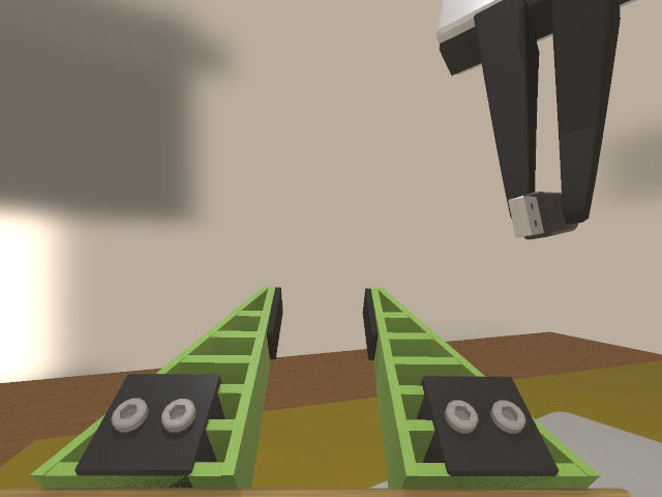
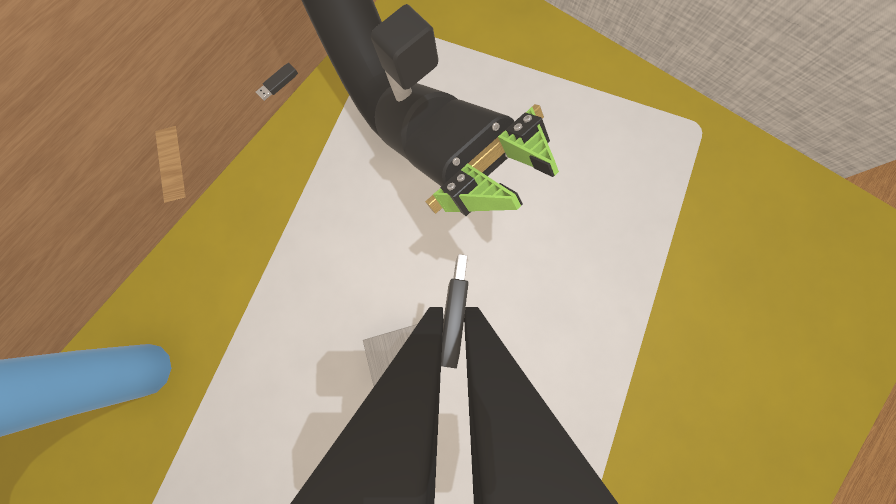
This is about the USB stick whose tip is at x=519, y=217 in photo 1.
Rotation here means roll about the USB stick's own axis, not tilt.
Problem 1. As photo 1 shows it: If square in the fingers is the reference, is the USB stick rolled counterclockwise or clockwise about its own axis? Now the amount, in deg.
5 degrees counterclockwise
